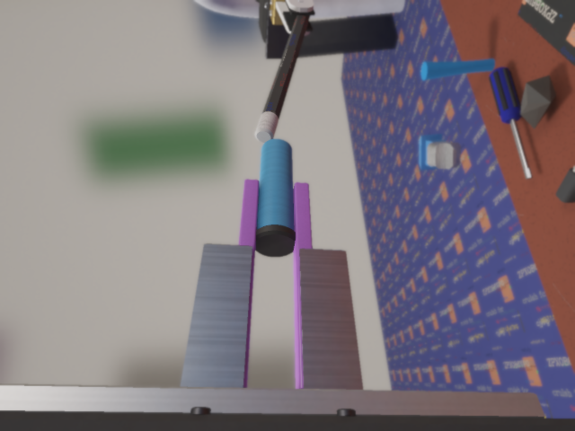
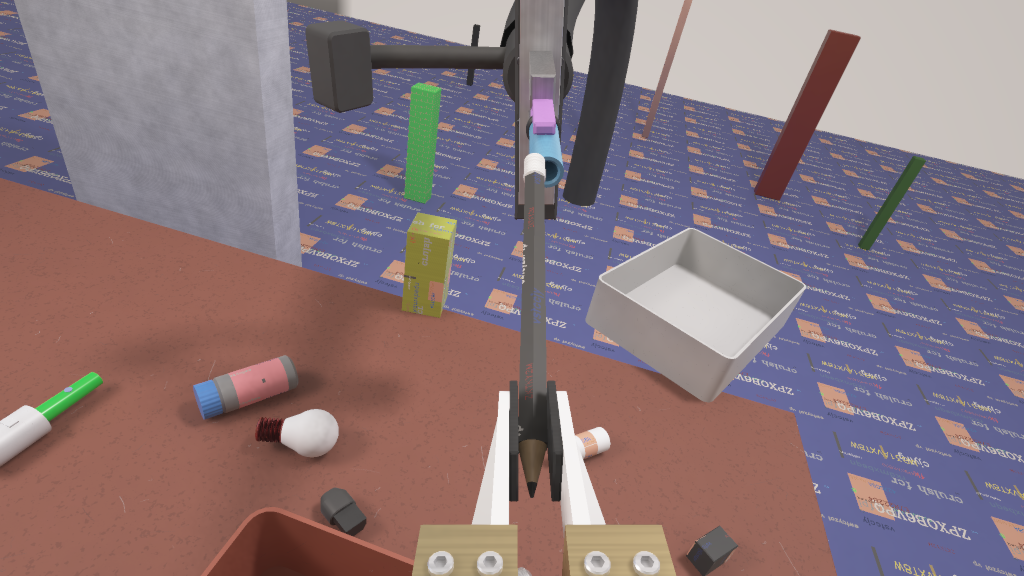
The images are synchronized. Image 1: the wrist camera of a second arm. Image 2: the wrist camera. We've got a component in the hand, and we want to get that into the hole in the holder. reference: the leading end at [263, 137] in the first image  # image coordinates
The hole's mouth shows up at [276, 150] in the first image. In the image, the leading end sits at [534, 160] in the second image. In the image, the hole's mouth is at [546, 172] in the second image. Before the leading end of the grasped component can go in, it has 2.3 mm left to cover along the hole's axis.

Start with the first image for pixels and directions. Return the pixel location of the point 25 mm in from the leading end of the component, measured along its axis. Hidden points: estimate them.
[274, 102]
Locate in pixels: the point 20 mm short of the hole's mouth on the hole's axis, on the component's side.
[277, 122]
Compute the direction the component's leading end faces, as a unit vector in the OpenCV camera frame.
[-0.17, 0.78, -0.61]
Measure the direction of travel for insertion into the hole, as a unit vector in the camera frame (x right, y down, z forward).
[0.01, 0.79, -0.62]
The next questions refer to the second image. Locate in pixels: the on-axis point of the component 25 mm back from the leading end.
[534, 199]
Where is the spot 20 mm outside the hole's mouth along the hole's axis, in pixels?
[548, 195]
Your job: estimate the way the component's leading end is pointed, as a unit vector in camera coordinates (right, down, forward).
[0.03, -0.73, 0.68]
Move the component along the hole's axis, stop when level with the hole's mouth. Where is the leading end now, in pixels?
[534, 158]
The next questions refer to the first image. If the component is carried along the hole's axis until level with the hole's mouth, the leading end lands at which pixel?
[263, 140]
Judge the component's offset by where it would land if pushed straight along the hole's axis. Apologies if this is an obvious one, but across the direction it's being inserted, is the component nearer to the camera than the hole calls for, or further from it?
nearer
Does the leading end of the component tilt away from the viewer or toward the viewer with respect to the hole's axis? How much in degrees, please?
0.7° away
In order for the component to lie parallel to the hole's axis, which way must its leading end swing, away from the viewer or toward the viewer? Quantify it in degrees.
0.7° toward
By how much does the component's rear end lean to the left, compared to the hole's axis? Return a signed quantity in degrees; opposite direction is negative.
-10.2
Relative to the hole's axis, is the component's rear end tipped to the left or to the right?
Right
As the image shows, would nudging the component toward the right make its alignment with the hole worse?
No
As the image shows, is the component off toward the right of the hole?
No
